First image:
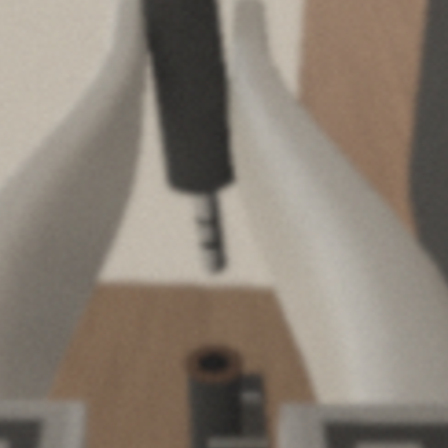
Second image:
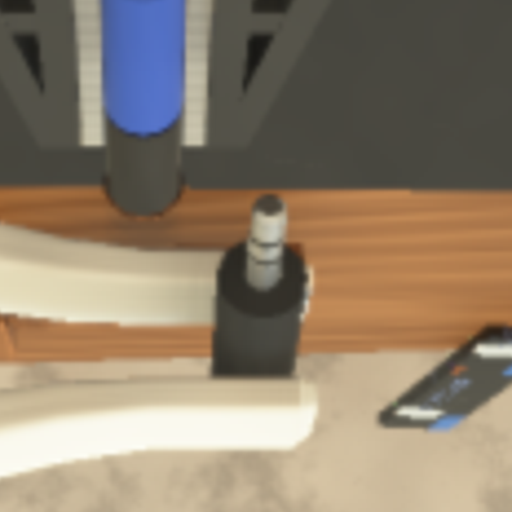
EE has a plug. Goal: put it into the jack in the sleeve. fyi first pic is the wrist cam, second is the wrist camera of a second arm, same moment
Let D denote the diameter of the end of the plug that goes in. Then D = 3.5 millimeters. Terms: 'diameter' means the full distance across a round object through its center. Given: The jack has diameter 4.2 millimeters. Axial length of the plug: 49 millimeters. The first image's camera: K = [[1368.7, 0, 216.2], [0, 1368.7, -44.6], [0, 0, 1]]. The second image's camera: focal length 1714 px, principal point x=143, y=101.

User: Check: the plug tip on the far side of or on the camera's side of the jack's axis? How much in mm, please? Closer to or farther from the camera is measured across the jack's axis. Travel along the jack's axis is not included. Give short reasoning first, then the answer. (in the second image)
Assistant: The second image: tip at x=270, y=206, jack at x=143, y=183
The first image: tip at x=215, y=269, jack at x=214, y=363
Let g be the gap along the axis, d the offset away from the second image's camera, and s the offset to the right in the second image
s ≈ 12.4 mm
In the second image it looks 2.2 mm out along the axis: 0.46 g - 0.88 d + 0.07 s = 2.2
In the first image it looks 11.9 mm out along the axis: 0.8 g + 0.05 d + 0.59 s = 11.9
Solving: g = 5.6 mm, d = 1.4 mm
Final answer: Far side, 1.4 mm
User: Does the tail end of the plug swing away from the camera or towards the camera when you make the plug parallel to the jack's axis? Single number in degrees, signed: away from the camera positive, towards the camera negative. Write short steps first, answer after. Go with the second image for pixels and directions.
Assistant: Tip at x=270, y=206
30 mm back along its center line: x=254, y=348
If it were straight, that would be at x=253, y=325
The difference has a component of 23.0 px towards the camera
At about 8.25 px/mm, that's 23.0 / 8.25 = 2.8 mm
Its tail end leans asin(2.8 / 30) = 5° that way, so its tip points away from the camera
Final answer: 5
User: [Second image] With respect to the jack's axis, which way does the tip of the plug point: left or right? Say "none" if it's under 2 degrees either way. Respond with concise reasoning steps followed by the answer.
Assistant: Tip at x=270, y=206
30 mm back along its center line: x=254, y=348
If it were straight, that would be at x=253, y=325
The difference has a component of 2.6 px right
At about 8.88 px/mm, that's 2.6 / 8.88 = 0.3 mm
Its tail end leans asin(0.3 / 30) = 1° that way, so its tip points left
Final answer: none
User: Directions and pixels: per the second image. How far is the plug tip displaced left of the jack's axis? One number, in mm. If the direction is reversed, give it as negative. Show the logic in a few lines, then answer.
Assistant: Tip at x=270, y=206, jack at x=143, y=183
Gap along the axis ≈ 5.6 mm
Pushed straight in, it lands at x=273, y=179
Its miss has a component of 130.0 px right
Scale that way ≈ 10.51 px/mm
Offset = 130.0 / 10.51 = 12.4 mm
Final answer: -12.4
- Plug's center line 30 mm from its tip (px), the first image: x=188, y=64
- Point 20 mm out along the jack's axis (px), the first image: x=210, y=224
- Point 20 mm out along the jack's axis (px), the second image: x=143, y=271
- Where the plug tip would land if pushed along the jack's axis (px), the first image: x=216, y=305
